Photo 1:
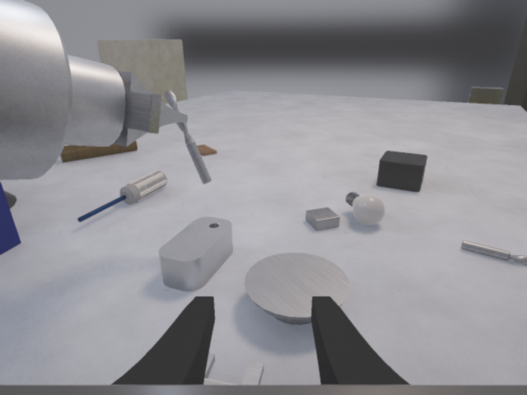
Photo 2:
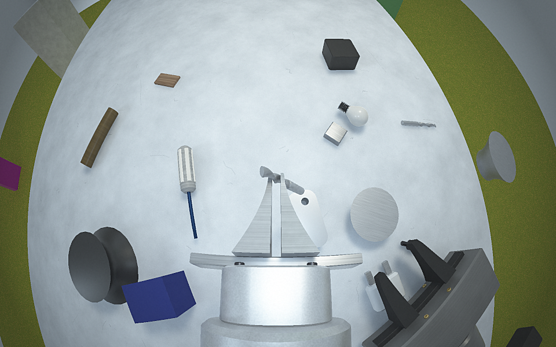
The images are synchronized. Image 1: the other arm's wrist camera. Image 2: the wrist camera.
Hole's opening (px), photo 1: (214, 225)
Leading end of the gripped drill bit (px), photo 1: (207, 182)
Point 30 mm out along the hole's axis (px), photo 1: (210, 184)
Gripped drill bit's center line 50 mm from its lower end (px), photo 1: (176, 111)
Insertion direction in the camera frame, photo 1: [0.01, 0.91, 0.41]
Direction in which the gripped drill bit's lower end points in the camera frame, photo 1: [0.38, 0.92, 0.14]
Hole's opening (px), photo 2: (305, 201)
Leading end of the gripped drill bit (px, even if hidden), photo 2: (301, 191)
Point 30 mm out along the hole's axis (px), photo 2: (309, 195)
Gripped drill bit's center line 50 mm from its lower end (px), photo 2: (272, 176)
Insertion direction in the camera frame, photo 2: [0.00, 0.30, 0.95]
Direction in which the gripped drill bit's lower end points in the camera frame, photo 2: [0.44, 0.25, 0.86]
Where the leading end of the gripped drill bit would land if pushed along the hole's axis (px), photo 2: (298, 197)
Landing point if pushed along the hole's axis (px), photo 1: (210, 220)

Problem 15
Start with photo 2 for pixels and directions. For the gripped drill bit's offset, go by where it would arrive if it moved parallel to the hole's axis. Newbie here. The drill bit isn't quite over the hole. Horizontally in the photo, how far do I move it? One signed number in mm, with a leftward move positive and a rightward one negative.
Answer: -6.6 mm

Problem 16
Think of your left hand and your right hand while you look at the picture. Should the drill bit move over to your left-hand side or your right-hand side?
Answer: It should move over to the right-hand side.

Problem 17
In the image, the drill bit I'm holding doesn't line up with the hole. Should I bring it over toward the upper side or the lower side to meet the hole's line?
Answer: lower

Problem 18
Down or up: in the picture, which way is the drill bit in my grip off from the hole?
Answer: up

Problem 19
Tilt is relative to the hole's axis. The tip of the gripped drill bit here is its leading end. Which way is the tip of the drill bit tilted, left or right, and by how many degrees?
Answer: Right, 26 degrees

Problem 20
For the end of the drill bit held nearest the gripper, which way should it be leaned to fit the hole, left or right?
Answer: right

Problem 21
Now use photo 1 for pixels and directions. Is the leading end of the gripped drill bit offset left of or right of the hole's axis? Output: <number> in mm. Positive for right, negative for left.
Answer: -2.1
